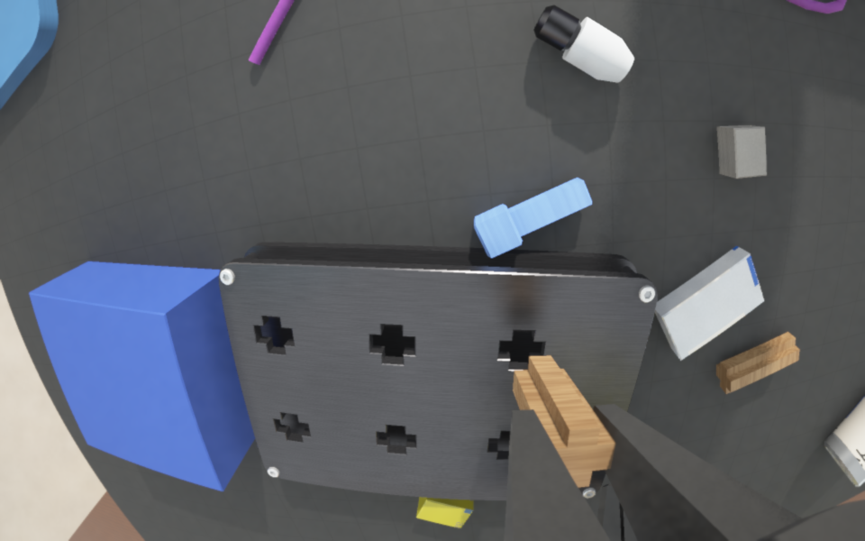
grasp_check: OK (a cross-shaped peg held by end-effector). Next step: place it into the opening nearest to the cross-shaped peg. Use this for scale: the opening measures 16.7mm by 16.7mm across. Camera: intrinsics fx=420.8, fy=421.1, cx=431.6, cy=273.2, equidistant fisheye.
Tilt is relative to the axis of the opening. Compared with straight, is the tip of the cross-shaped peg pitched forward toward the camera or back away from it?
The tip is pitched back away from the camera.

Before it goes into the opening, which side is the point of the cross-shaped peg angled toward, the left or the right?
It's angled toward the left.

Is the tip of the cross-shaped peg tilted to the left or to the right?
The tip is tilted to the left.

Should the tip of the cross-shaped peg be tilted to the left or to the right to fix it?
The tip should be tilted to the right.

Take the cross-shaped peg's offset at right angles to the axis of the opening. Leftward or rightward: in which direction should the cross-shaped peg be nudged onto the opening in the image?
Leftward

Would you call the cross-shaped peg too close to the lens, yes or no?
Yes
